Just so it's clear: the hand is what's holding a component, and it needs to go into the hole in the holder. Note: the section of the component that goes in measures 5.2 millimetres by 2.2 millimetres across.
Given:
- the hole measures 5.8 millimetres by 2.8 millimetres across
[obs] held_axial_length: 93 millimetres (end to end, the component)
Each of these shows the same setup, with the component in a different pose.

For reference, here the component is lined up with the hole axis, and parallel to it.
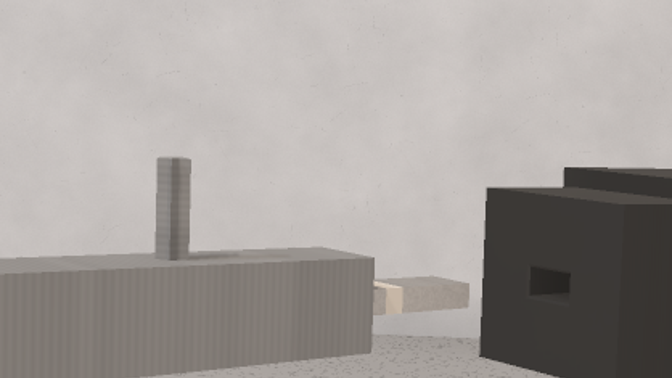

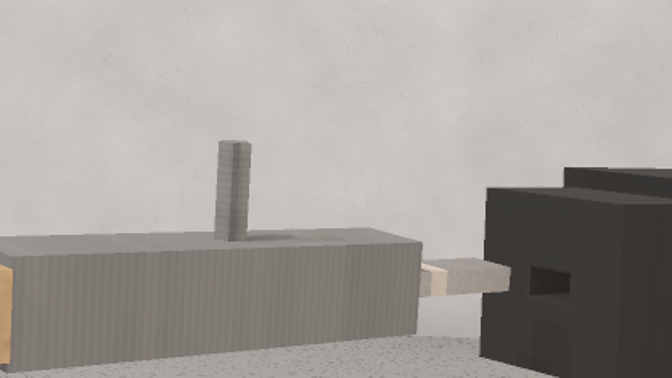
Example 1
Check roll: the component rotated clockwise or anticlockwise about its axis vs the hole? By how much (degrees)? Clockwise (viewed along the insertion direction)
clockwise, 3°

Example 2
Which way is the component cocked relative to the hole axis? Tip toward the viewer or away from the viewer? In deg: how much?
0°

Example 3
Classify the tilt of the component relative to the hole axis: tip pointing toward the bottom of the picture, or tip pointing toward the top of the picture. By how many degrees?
0°

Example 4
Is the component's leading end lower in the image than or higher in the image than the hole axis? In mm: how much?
higher, 1.3 mm
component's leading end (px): (492, 274)
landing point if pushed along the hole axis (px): (548, 270)

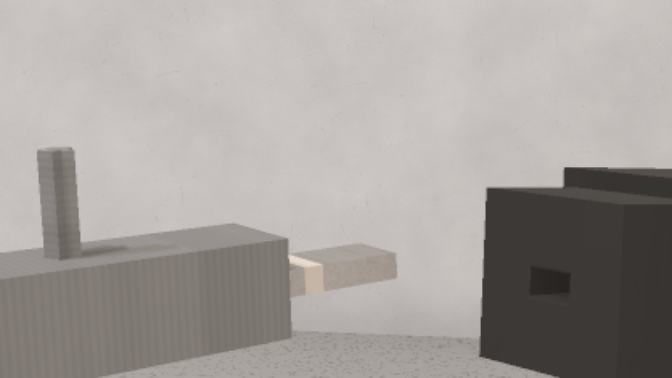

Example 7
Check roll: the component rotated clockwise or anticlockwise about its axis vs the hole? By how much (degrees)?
clockwise, 3°

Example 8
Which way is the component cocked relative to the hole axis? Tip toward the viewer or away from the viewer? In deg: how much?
0°

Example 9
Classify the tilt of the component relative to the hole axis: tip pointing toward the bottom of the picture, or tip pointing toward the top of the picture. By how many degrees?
up, 6°

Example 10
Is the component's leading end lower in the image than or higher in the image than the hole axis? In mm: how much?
higher, 3.0 mm
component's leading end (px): (379, 260)
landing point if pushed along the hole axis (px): (552, 252)

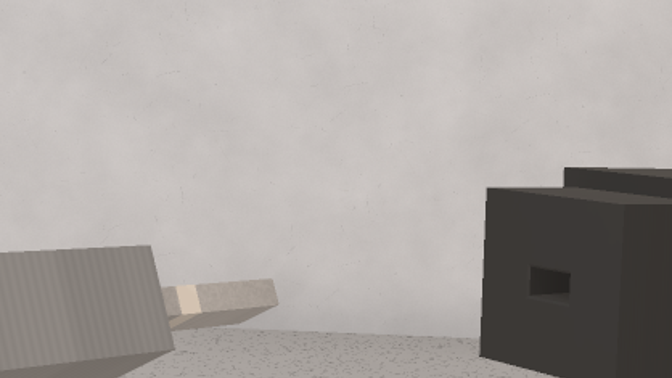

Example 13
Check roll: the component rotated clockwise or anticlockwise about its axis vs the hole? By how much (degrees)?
anticlockwise, 24°

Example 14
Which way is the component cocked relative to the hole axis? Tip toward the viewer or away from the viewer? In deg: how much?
away, 8°

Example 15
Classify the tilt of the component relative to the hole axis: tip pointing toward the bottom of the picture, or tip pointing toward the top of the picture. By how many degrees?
up, 1°

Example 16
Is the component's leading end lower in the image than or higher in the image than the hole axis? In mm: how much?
higher, 0.3 mm
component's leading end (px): (257, 301)
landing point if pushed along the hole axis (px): (537, 282)

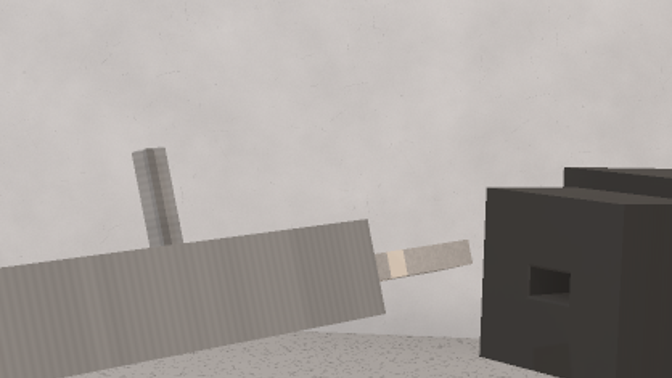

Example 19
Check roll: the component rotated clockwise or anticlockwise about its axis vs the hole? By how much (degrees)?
anticlockwise, 14°

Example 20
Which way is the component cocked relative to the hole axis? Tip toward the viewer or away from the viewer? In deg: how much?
away, 1°

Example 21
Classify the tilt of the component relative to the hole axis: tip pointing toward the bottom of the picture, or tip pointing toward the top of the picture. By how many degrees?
up, 6°

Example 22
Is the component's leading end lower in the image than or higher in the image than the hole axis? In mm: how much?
higher, 3.2 mm
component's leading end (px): (453, 255)
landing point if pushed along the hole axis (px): (548, 251)

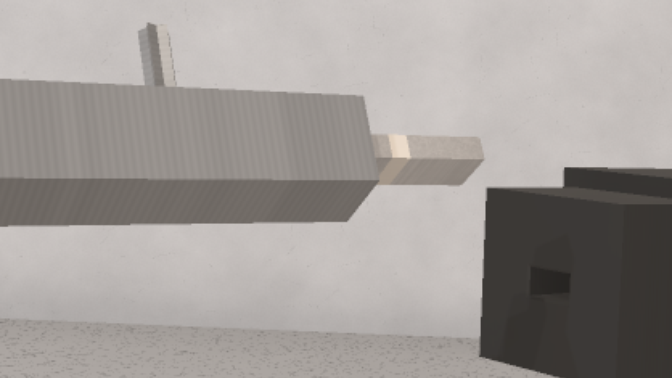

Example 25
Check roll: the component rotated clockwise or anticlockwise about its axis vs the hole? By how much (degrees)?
anticlockwise, 30°

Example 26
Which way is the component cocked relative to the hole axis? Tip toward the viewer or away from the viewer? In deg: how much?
toward, 11°

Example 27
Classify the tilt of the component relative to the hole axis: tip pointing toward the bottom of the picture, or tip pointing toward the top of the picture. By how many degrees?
0°

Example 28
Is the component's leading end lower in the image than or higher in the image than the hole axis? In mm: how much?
higher, 11.4 mm
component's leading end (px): (471, 161)
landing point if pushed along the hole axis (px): (552, 163)

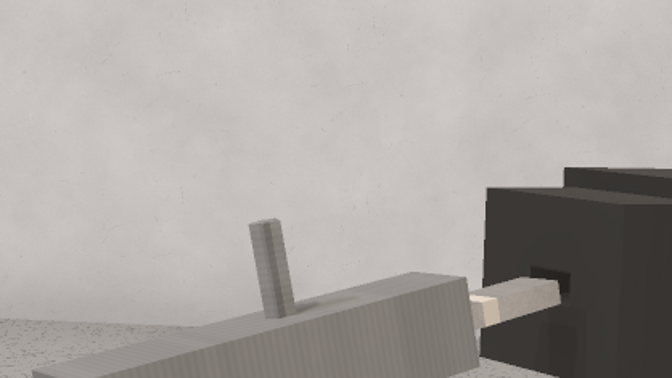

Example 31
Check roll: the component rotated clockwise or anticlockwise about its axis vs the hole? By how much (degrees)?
anticlockwise, 4°

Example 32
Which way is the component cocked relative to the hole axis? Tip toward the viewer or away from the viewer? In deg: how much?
toward, 3°

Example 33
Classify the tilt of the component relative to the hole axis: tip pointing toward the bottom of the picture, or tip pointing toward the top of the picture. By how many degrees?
up, 10°

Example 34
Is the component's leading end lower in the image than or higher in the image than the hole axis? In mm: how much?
lower, 0.4 mm
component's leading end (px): (542, 289)
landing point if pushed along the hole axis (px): (566, 288)

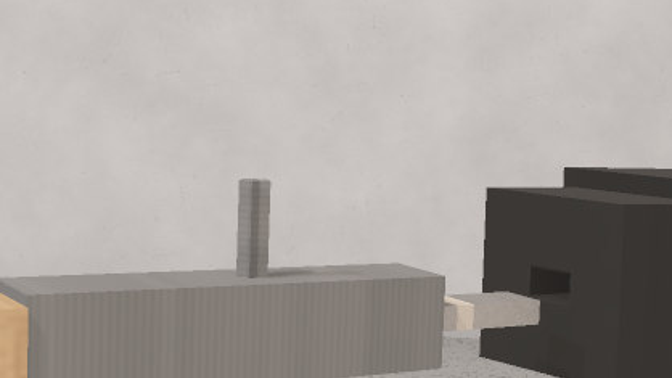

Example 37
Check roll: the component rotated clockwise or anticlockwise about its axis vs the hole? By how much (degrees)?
clockwise, 1°

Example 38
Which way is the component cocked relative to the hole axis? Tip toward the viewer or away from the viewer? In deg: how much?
toward, 5°

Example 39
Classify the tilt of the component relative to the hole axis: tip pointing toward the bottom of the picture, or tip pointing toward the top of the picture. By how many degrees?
down, 1°

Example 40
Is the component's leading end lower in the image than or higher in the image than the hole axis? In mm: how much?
lower, 1.9 mm
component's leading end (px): (524, 307)
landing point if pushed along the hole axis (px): (564, 304)
